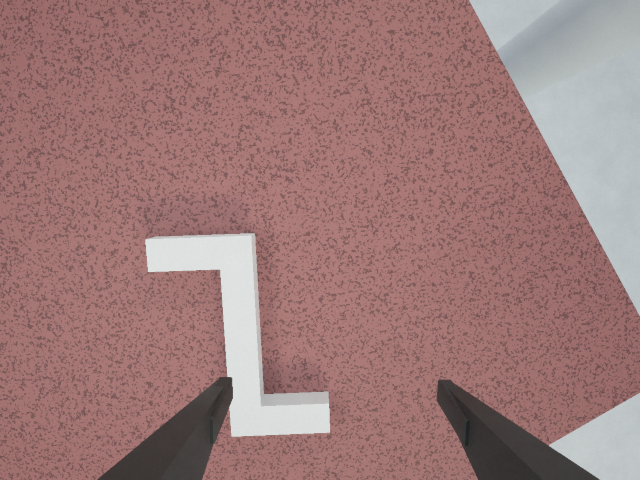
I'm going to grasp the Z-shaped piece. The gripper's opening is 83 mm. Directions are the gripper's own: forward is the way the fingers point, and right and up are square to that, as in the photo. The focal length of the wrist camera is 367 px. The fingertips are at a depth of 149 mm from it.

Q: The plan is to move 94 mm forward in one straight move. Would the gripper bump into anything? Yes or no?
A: No

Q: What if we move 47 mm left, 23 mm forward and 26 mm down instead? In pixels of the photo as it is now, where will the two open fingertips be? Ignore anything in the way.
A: (144, 413) and (320, 415)

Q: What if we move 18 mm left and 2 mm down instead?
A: (187, 392) and (392, 394)

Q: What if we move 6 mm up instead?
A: (233, 374) and (438, 377)

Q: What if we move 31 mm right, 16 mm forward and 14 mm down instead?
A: (310, 399) and (491, 401)

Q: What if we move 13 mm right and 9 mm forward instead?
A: (267, 377) and (460, 380)

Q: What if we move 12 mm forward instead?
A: (238, 374) and (428, 376)

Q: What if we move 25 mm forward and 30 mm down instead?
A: (245, 418) and (416, 420)
